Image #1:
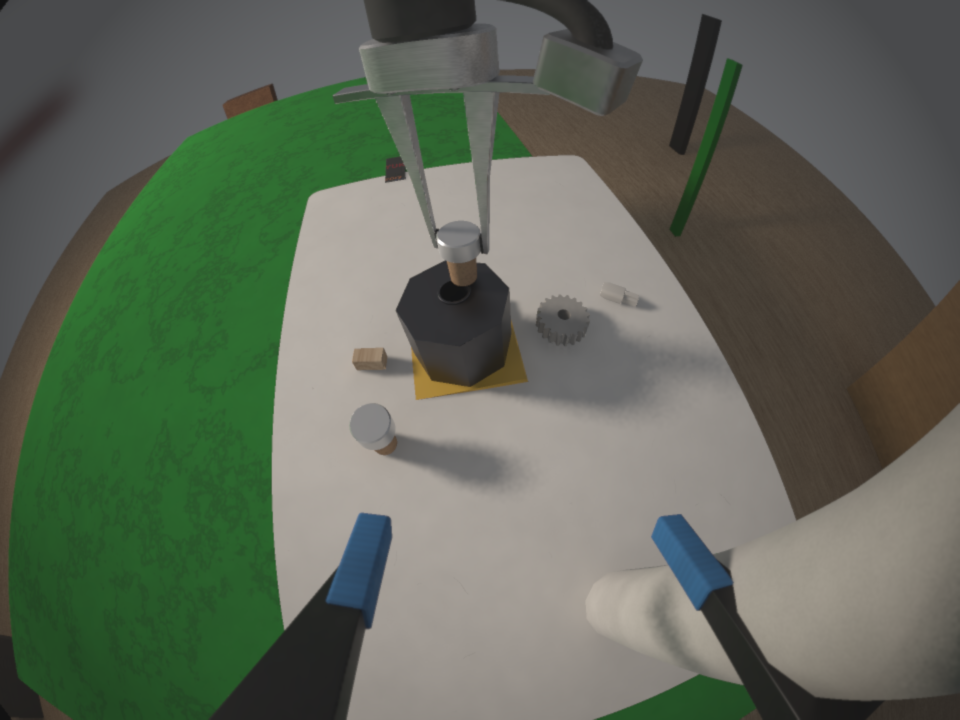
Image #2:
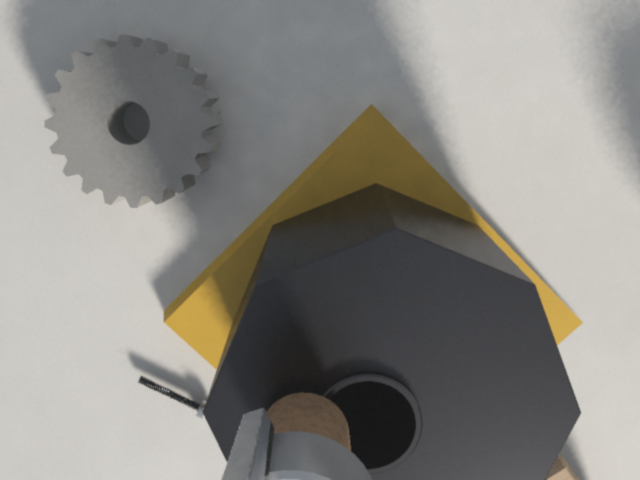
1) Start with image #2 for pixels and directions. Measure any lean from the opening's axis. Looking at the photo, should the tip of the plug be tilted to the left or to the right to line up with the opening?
To the left.
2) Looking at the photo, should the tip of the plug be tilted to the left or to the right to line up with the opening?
To the left.
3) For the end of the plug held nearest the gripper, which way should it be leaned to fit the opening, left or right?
right
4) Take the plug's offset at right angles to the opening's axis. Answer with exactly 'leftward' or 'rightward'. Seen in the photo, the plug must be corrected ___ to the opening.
rightward
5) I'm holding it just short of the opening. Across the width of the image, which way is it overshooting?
To the left.
